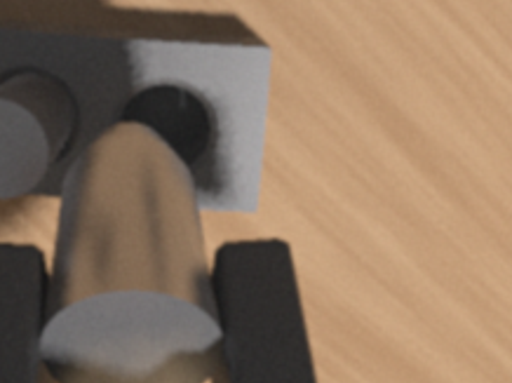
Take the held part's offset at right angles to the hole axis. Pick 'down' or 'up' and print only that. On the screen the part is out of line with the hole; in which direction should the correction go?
down
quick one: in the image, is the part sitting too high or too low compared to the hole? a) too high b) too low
a
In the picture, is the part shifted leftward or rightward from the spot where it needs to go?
It's shifted leftward.
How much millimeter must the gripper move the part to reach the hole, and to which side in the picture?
5.8 mm to the right
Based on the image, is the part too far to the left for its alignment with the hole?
Yes
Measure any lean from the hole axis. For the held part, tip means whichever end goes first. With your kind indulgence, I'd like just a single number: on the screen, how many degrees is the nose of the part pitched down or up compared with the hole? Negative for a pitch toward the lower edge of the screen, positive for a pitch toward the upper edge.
+14.2°
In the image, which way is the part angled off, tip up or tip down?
Tip up
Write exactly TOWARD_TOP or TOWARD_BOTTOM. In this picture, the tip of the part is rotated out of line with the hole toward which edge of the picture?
TOWARD_TOP
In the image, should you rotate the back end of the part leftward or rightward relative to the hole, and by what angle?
Leftward, 4.9°
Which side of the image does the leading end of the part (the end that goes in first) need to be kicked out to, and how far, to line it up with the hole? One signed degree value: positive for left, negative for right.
-4.9°
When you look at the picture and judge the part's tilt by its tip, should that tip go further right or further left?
The tip should go further right.
